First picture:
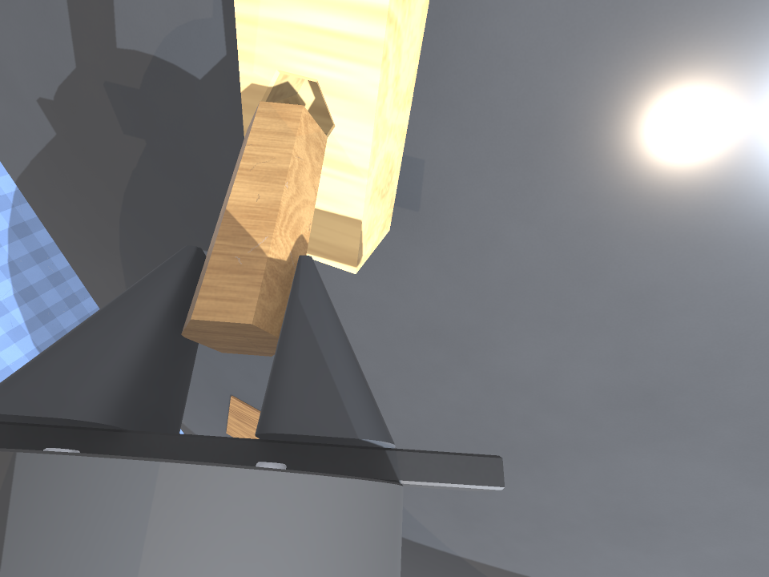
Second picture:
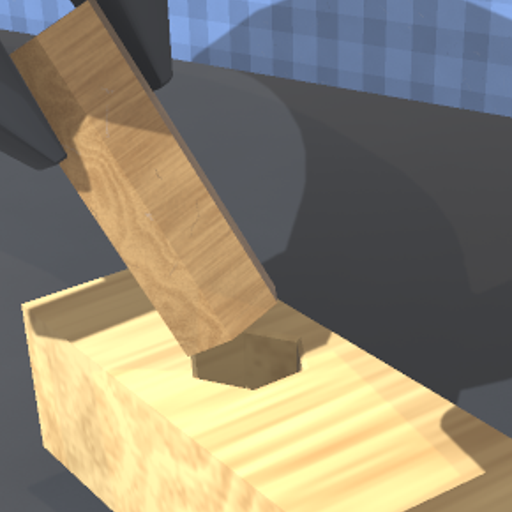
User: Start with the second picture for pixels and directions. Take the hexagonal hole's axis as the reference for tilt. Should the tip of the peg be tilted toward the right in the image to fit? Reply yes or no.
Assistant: no
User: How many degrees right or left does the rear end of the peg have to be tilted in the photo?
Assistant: 29° right.
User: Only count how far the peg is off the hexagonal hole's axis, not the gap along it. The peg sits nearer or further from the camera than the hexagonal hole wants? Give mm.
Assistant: Further, 2 mm.
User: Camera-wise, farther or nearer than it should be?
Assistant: Farther
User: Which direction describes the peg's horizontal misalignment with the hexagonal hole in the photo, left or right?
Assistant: Left
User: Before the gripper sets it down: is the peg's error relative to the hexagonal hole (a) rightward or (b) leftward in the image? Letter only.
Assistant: b
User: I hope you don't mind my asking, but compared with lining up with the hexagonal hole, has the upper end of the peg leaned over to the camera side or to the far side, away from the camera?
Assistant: Far side
